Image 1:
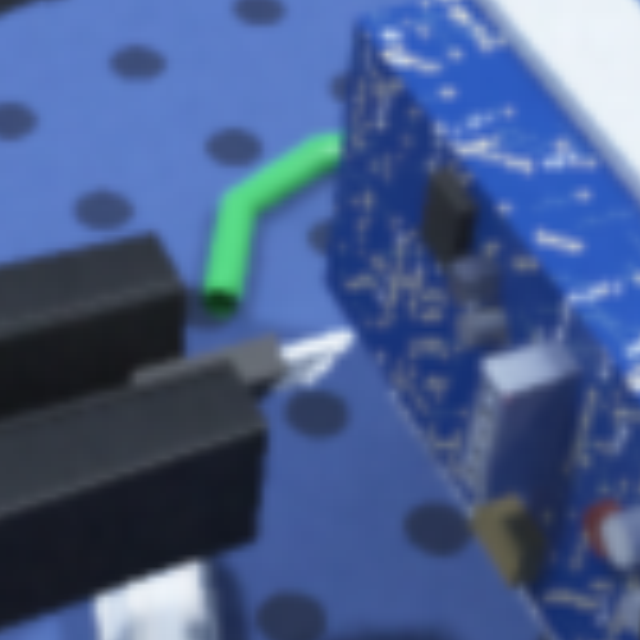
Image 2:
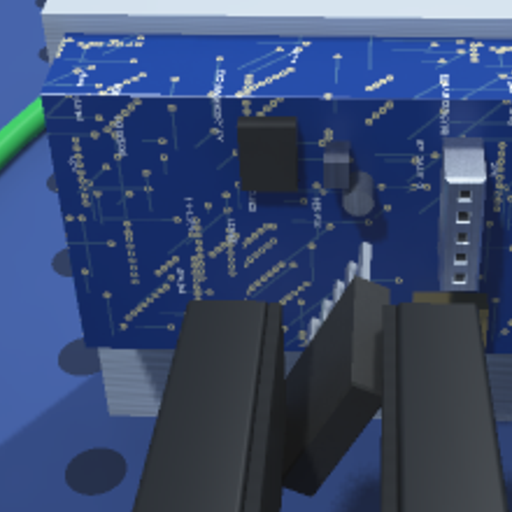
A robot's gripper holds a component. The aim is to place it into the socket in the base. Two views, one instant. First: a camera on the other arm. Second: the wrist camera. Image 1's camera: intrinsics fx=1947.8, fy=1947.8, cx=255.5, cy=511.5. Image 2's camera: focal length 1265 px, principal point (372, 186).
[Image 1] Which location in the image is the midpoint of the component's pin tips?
(331, 356)
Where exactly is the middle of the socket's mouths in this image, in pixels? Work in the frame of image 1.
(480, 435)
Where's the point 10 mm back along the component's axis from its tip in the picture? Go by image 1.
(251, 379)
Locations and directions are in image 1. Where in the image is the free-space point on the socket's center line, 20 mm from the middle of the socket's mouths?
(320, 485)
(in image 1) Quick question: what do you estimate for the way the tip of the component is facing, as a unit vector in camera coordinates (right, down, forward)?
[0.91, -0.29, 0.30]
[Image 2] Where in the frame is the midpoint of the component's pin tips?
(339, 284)
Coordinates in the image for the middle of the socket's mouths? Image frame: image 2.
(462, 238)
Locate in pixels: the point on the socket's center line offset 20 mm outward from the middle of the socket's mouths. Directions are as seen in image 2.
(469, 344)
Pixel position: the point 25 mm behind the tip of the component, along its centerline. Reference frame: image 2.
(331, 437)
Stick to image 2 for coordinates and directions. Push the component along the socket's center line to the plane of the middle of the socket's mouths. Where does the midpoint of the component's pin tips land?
(342, 227)
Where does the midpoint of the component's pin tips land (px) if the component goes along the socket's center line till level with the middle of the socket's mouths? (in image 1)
(418, 331)
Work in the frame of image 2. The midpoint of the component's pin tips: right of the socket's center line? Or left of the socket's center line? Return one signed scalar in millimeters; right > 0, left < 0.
-15.8
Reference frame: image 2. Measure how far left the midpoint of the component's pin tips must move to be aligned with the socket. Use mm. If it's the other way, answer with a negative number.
-15.8
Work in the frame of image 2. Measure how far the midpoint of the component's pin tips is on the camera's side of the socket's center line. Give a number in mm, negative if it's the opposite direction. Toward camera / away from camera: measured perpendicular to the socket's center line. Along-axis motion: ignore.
2.0
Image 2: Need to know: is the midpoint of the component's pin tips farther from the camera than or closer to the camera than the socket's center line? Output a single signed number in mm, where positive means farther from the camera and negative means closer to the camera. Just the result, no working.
-2.0
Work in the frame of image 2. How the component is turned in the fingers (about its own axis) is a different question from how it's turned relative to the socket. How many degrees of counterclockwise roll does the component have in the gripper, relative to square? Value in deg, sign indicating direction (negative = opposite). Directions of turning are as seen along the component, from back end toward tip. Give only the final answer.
-27
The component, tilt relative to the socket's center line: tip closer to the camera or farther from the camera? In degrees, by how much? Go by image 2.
0 deg
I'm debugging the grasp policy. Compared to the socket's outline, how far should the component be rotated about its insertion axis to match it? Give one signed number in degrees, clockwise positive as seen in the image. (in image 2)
-27°
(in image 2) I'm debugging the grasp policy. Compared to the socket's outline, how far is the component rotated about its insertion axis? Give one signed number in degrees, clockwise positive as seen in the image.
27°
